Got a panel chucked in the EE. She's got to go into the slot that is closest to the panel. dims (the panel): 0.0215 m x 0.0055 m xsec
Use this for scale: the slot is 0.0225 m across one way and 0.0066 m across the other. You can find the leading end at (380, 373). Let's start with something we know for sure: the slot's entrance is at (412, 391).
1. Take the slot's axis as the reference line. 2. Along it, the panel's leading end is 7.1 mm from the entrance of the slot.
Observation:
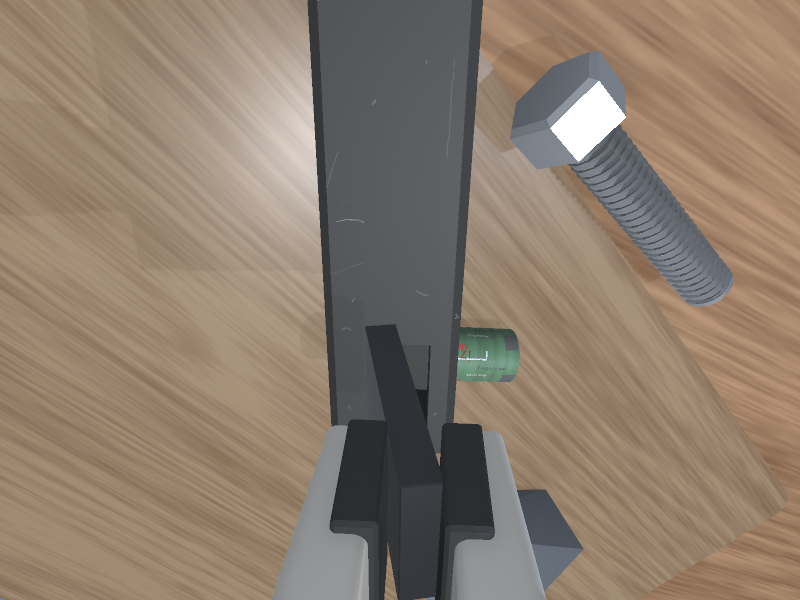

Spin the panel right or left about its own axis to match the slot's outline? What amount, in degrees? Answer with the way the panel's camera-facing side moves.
0.0°
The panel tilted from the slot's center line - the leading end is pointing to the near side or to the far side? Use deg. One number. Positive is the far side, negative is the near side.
1.3
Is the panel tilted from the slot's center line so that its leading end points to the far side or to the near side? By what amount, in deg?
1.3° to the far side
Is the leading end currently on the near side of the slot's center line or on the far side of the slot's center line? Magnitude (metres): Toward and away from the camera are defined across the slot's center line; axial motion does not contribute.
0.0087 m to the near side
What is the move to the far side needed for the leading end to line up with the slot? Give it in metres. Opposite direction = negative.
0.0087
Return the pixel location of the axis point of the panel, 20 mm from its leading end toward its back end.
(396, 445)
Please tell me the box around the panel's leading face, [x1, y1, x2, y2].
[364, 323, 395, 420]
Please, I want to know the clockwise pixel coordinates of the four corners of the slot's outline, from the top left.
(397, 344), (430, 345), (426, 433), (396, 432)
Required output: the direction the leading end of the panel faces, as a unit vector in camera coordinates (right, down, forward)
[-0.16, -0.46, 0.88]
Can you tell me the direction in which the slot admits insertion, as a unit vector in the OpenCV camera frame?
[0.04, -0.47, 0.88]
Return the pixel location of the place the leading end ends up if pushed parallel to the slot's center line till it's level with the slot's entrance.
(383, 353)
